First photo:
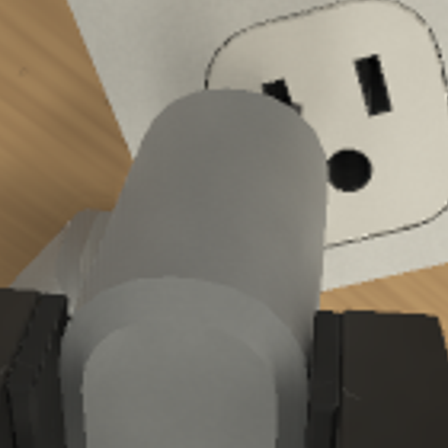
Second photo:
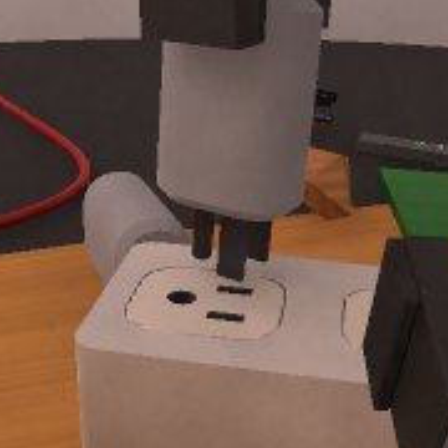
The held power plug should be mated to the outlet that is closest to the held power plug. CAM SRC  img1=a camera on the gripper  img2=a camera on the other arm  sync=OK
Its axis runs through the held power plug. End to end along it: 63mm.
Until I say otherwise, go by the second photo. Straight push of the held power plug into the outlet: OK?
No. Roll the held power plug 19.0 degrees anticlockwise, as seen from its back end. Move the held power plug 3 mm to the left and 12 mm nearer to the camera. Then slide it straight in.
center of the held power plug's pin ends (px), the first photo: [247, 157]
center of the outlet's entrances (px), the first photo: [337, 132]
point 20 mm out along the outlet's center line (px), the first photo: [334, 202]
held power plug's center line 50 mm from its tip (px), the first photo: [199, 369]
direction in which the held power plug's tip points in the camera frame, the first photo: [0.04, -0.60, 0.80]
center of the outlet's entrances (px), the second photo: [207, 300]
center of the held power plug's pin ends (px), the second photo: [223, 262]
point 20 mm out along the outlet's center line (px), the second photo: [211, 216]
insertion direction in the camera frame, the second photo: [-0.04, 0.89, 0.46]
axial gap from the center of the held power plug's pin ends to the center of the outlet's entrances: 4 mm
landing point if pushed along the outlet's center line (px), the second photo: [222, 277]
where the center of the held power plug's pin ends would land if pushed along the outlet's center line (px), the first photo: [249, 144]
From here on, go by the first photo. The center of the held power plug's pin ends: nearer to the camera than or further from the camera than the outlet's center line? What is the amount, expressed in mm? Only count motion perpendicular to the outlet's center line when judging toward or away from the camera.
further, 3 mm
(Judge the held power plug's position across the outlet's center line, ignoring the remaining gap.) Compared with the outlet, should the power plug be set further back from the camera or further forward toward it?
Further forward
